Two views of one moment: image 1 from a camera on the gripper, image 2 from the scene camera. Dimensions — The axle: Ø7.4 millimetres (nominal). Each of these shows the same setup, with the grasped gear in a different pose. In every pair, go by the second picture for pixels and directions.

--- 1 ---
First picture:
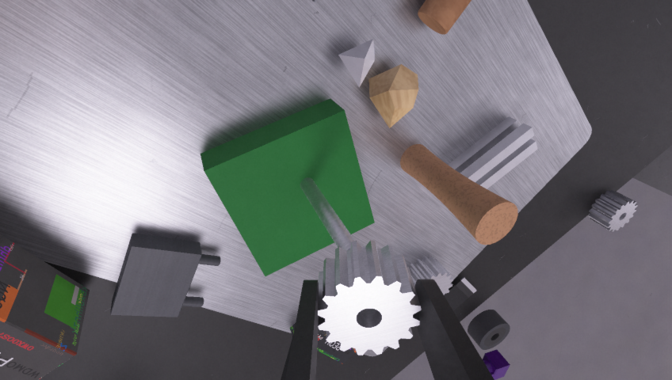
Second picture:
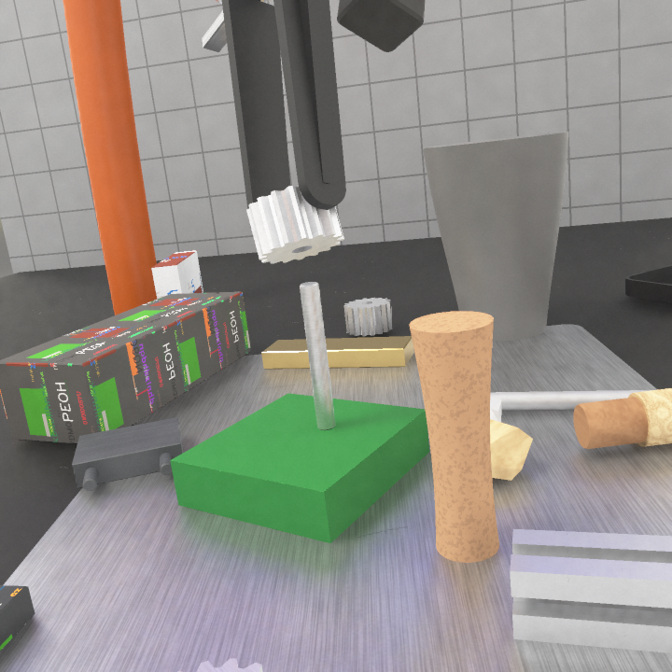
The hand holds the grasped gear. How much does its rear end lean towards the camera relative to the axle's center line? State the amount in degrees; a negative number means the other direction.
-21

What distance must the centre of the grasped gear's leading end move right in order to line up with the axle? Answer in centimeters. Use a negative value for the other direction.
0.10

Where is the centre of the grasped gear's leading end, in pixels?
(302,249)

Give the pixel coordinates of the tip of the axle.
(308,283)

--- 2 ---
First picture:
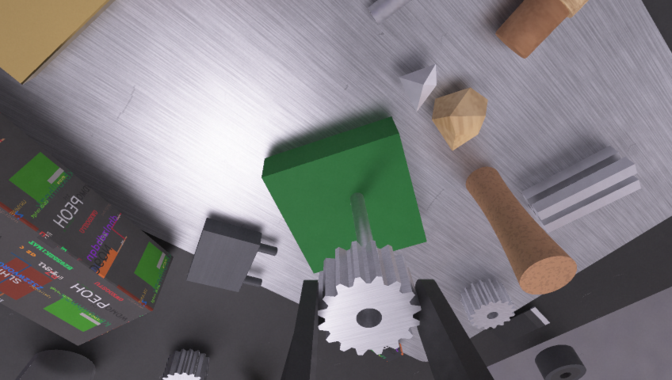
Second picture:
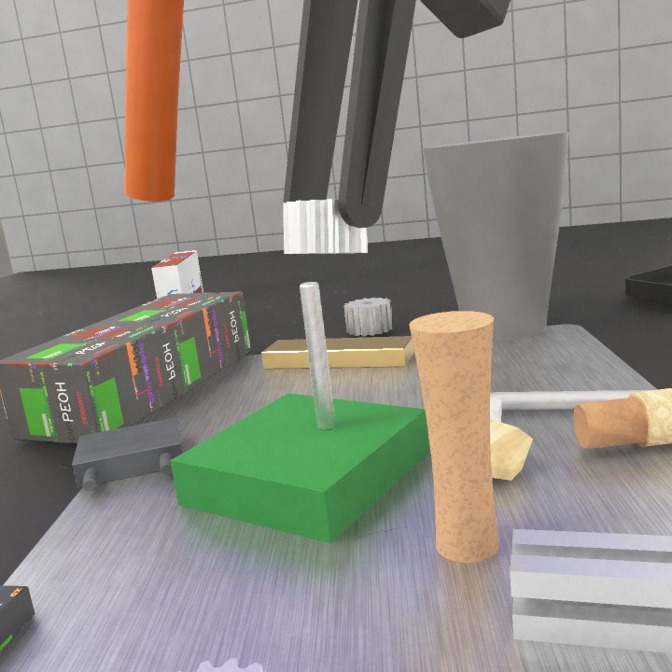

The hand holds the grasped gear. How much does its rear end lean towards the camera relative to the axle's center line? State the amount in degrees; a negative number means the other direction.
-9

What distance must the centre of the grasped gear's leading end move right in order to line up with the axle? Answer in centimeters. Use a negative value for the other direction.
-0.80

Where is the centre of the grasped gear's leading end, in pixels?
(326,253)

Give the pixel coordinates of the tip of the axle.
(308,283)

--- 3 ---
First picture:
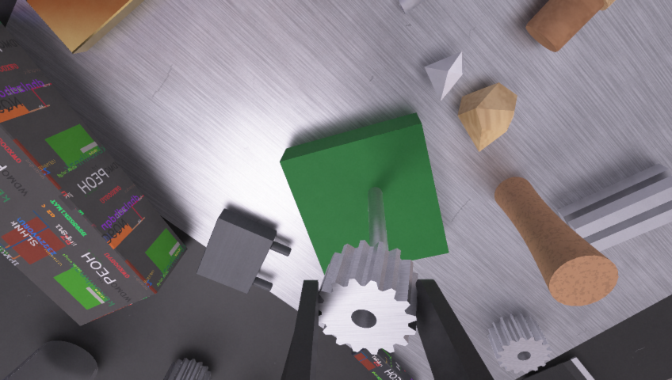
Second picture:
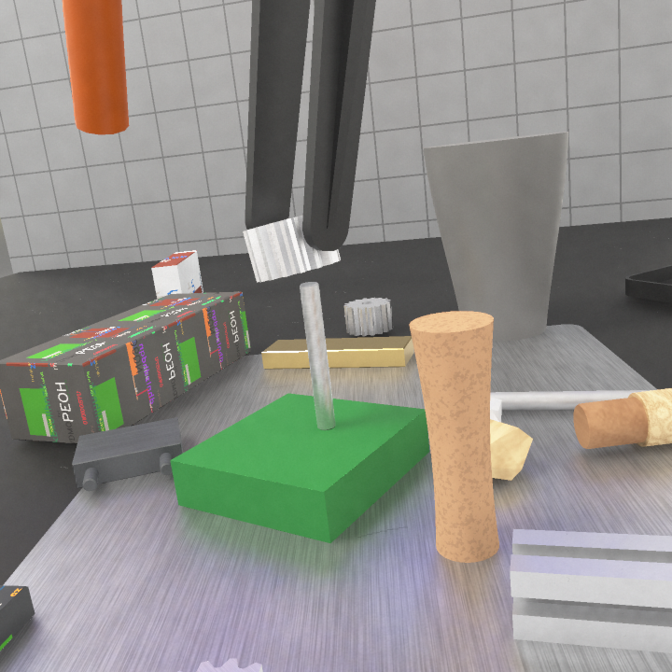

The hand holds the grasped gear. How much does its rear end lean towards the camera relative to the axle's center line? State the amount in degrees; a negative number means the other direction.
-6

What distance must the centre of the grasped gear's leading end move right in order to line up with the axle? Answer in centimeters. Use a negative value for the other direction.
0.32

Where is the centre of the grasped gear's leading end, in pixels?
(298,270)

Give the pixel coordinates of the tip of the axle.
(308,283)

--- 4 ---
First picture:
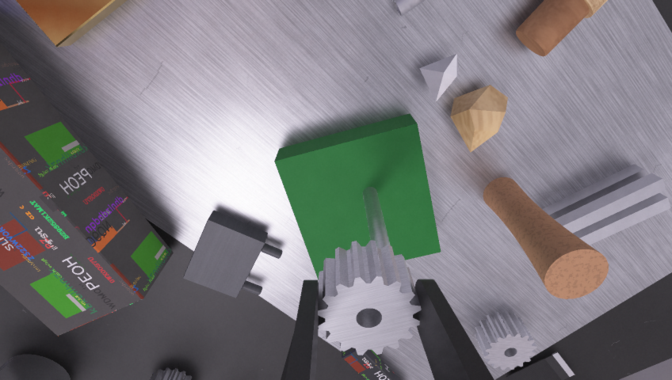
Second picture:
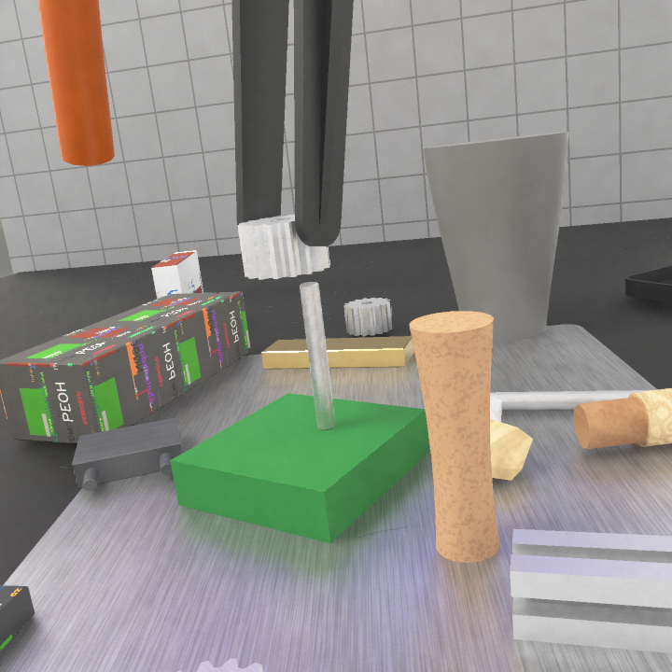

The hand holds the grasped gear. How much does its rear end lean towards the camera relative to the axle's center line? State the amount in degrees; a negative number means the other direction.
0

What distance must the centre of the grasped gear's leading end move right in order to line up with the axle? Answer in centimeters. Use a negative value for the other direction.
0.73

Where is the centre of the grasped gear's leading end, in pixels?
(287,270)

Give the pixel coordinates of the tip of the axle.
(308,283)

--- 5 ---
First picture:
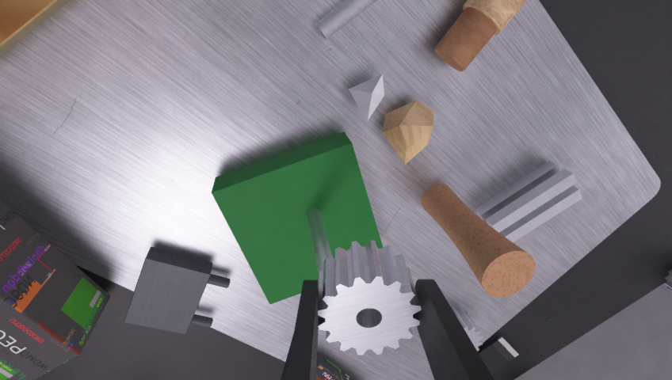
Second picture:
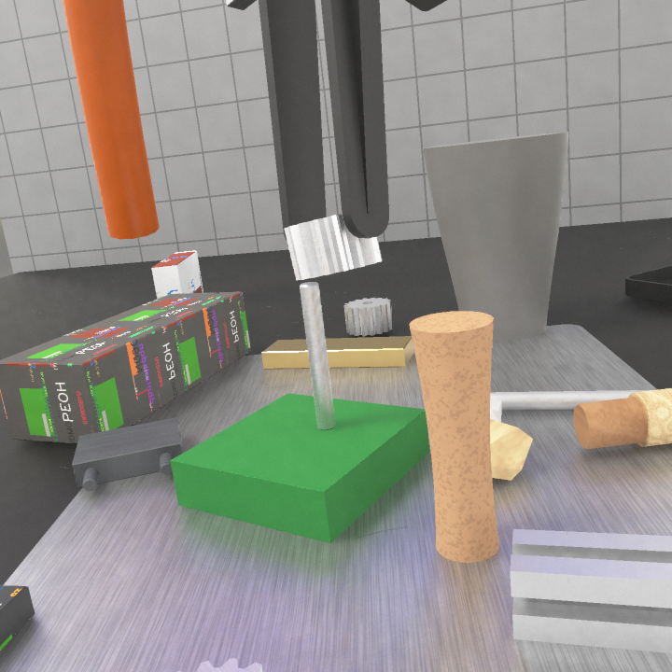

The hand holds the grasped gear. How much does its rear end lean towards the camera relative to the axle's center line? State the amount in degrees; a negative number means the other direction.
-7

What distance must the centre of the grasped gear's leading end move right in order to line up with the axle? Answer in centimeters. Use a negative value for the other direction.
-1.20

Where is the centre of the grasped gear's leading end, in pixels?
(339,270)

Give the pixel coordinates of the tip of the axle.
(308,283)

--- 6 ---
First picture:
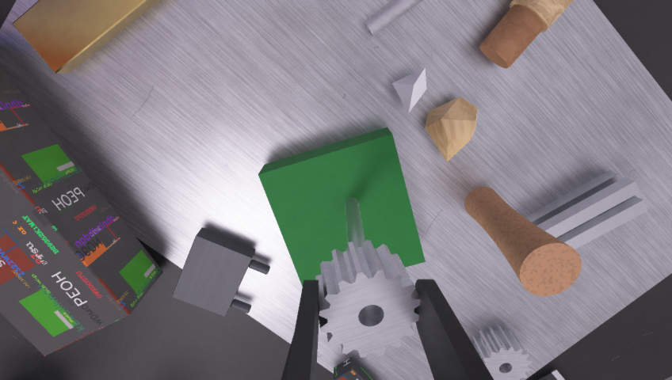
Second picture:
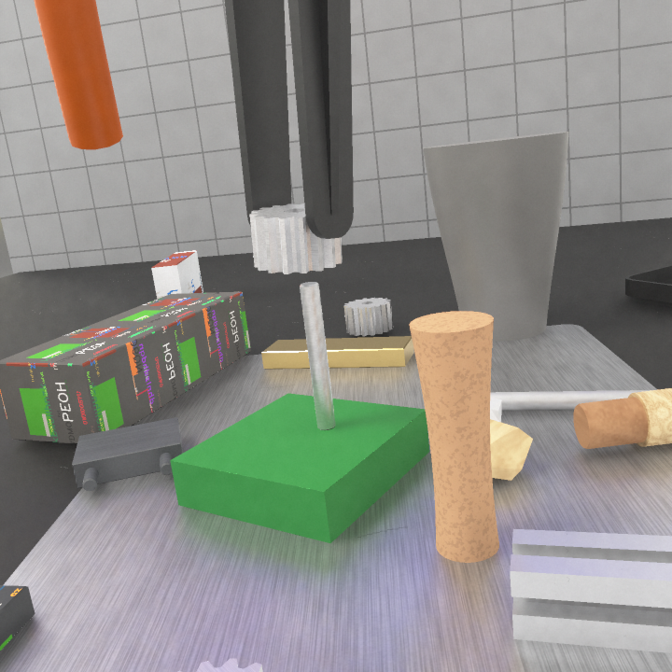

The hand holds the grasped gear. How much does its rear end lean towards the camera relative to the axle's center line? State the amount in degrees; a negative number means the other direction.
5

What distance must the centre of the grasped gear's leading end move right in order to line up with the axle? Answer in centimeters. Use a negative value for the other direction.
0.28

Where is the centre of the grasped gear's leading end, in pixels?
(298,262)

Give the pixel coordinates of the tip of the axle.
(308,283)
